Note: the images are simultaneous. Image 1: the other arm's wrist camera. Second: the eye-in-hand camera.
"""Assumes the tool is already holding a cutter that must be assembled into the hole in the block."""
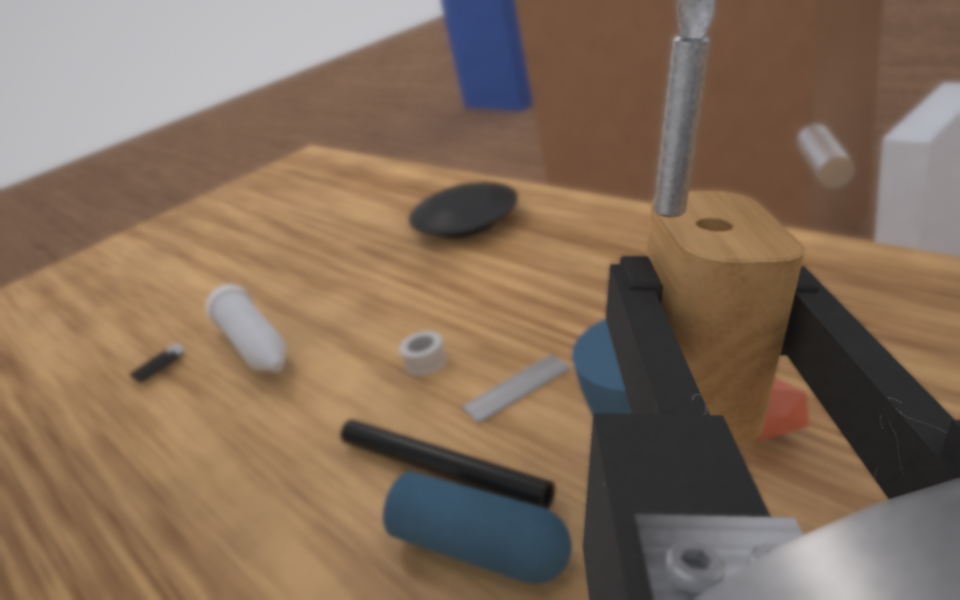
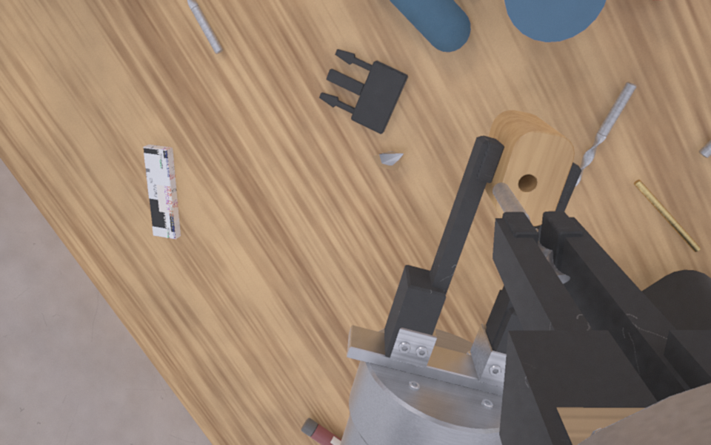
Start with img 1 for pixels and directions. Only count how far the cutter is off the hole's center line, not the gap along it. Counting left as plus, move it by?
-9 mm
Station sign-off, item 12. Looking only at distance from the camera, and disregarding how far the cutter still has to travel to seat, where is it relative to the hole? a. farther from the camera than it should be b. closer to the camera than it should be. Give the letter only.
b
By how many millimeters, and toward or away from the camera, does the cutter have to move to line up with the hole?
7 mm away from the camera.
